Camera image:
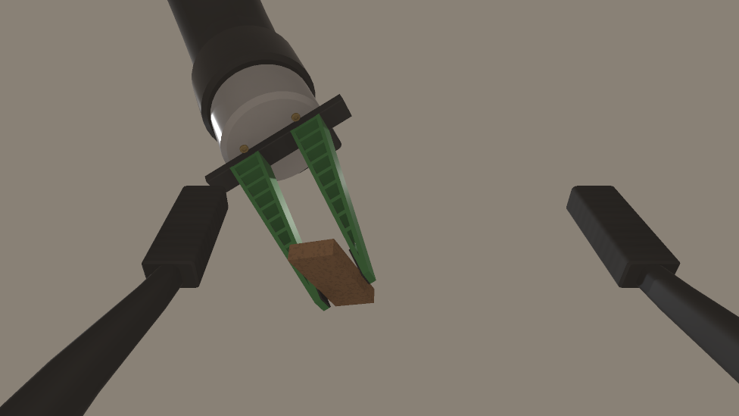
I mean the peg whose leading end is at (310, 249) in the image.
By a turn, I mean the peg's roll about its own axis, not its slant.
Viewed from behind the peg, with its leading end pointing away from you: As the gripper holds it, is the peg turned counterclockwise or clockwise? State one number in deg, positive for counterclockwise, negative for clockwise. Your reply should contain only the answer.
27
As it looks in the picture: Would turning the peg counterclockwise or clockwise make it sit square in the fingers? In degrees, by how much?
27° counterclockwise
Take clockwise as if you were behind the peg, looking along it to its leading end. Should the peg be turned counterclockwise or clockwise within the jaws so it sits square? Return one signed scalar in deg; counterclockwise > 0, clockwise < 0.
-27
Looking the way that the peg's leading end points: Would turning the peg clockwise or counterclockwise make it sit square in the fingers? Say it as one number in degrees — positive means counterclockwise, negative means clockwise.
-27
